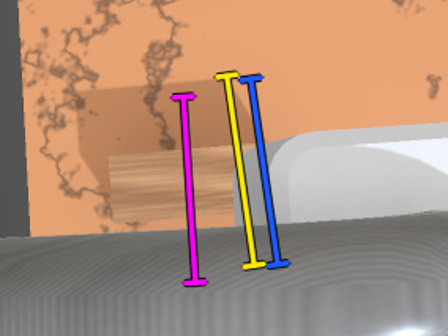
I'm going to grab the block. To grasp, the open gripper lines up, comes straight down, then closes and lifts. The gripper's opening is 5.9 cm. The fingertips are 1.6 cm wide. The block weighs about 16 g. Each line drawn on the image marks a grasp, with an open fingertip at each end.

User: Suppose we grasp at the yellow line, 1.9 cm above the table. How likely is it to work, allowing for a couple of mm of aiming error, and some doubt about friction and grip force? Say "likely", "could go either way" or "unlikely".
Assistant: likely
